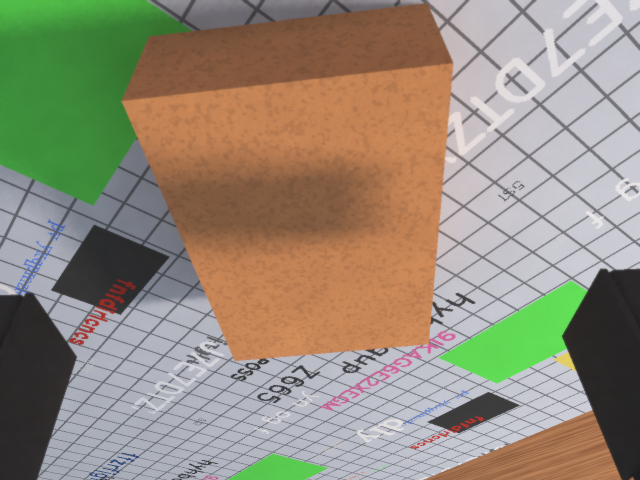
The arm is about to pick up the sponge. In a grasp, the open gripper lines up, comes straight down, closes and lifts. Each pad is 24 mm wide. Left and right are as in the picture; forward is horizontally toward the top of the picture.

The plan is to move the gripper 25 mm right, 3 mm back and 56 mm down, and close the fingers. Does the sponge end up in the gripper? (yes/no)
no

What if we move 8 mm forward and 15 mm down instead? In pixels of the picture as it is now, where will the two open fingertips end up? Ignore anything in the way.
(65, 246) and (565, 226)

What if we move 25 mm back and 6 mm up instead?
(88, 409) and (549, 389)

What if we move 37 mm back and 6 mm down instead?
(115, 384) and (519, 367)

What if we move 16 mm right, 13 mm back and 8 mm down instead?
(157, 327) and (611, 308)
